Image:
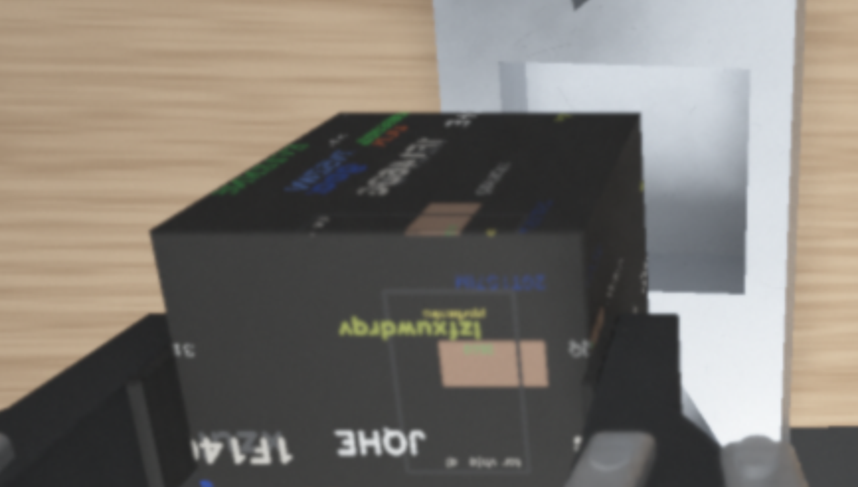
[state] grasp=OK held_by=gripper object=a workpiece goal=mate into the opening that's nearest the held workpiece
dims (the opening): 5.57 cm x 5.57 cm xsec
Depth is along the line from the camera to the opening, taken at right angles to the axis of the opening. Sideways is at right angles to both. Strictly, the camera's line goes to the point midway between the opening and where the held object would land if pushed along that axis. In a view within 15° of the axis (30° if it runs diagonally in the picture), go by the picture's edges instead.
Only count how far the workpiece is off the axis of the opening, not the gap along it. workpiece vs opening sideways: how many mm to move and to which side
15.4 mm, right
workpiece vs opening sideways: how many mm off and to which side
15.4 mm, left
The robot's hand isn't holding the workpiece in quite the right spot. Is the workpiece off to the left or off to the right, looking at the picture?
It's off to the left.
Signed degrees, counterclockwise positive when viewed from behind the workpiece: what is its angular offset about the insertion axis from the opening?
+2
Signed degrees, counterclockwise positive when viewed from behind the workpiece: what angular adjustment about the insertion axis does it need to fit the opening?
-2
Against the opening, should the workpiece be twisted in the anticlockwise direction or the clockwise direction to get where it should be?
clockwise
